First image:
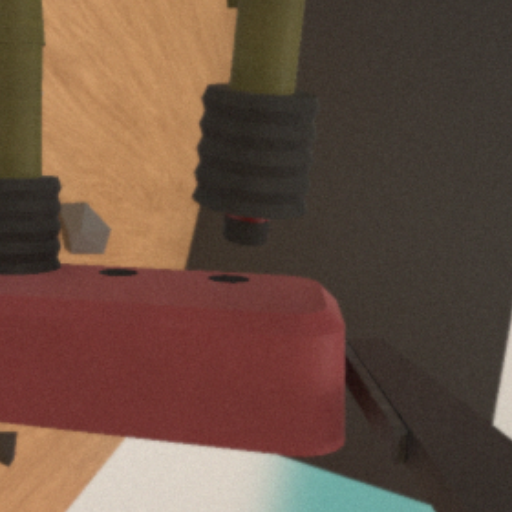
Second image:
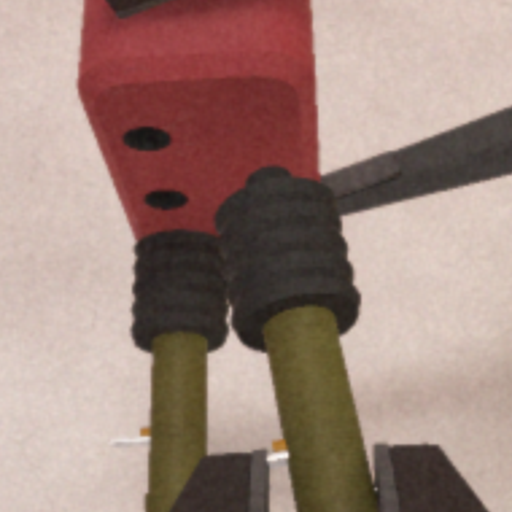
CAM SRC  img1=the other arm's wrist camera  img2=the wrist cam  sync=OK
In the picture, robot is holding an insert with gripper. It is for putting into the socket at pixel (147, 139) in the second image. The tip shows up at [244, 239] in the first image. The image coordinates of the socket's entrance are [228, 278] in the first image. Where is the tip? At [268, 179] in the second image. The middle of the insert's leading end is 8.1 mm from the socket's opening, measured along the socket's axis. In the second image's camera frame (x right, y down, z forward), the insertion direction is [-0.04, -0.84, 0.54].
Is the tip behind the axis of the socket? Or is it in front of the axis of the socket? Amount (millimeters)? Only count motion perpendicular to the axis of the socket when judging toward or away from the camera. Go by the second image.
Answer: 4.6 mm in front

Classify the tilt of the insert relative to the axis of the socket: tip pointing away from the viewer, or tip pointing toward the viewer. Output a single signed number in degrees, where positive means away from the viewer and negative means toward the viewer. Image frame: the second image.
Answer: 7.1

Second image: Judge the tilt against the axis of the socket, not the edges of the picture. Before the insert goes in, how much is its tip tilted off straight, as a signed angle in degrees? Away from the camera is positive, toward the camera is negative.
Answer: +7.1°
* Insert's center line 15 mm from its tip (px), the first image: [257, 123]
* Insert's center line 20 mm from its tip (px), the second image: [300, 332]
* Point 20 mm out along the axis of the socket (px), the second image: [141, 290]
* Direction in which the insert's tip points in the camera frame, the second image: [-0.18, -0.76, 0.62]
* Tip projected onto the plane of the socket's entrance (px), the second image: [266, 120]
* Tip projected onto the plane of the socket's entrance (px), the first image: [244, 302]

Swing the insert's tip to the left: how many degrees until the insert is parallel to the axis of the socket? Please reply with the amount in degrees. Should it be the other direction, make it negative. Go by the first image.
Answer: -5.7
